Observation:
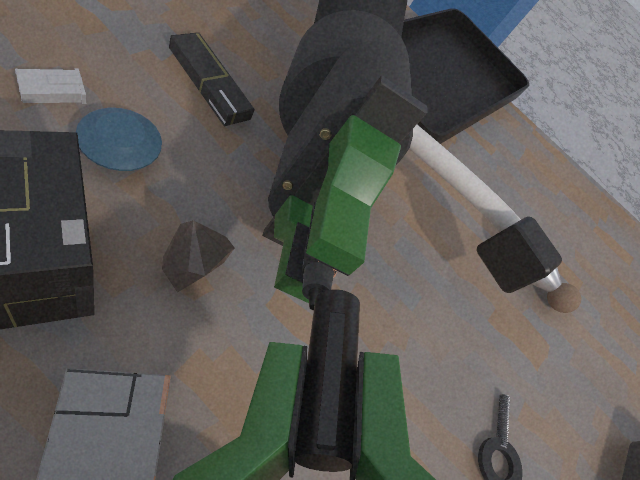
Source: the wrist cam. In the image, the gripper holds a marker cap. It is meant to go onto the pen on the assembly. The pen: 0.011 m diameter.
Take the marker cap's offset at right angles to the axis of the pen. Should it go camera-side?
No.
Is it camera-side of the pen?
Yes.
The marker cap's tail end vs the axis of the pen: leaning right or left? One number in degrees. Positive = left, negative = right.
0
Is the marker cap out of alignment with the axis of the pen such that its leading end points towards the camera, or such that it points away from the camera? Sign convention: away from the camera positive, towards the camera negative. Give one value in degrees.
-4
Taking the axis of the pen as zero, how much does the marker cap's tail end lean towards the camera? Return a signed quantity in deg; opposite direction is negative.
-4
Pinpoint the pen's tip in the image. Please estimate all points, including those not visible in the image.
[314, 307]
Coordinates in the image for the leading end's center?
[337, 302]
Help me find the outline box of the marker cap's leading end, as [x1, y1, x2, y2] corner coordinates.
[315, 288, 360, 314]
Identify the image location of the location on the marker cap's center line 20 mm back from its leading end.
[332, 359]
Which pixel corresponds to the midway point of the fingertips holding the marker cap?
[331, 366]
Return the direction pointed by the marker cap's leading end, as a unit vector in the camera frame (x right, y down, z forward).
[0.10, -0.74, 0.66]
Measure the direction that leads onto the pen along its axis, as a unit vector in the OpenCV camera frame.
[0.10, -0.69, 0.71]
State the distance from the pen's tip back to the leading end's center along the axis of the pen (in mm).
2.3
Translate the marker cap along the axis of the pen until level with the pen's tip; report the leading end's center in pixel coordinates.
[338, 296]
